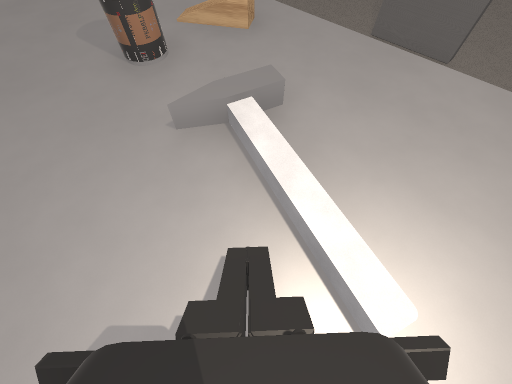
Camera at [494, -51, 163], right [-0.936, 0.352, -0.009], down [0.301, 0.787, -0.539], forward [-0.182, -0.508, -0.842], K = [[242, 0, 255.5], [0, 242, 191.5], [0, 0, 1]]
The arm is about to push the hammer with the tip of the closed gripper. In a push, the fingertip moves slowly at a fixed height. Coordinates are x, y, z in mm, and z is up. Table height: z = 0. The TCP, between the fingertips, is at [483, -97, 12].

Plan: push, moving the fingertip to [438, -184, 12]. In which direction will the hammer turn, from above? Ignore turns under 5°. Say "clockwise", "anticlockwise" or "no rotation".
anticlockwise
